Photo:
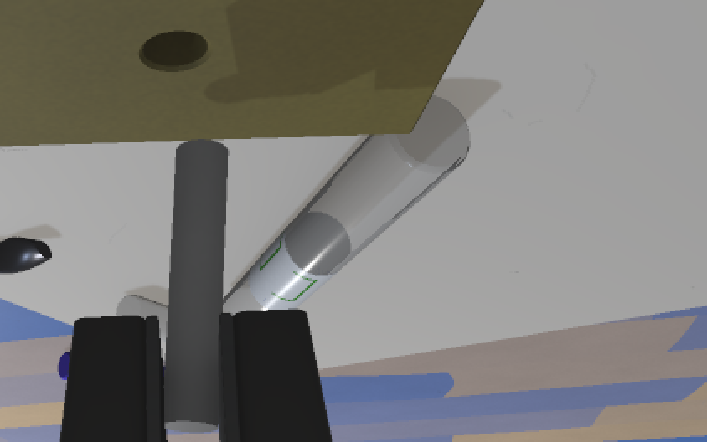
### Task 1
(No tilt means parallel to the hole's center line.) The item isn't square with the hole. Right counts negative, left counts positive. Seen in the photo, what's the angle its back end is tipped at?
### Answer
4°

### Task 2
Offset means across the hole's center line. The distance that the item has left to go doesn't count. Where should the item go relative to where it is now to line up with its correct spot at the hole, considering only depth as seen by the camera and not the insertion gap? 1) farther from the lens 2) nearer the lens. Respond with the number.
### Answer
2

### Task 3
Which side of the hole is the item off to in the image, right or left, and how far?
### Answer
Right, 2.3 mm

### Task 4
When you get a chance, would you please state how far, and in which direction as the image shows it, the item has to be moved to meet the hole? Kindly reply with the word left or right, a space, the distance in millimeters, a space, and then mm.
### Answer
left 2.3 mm
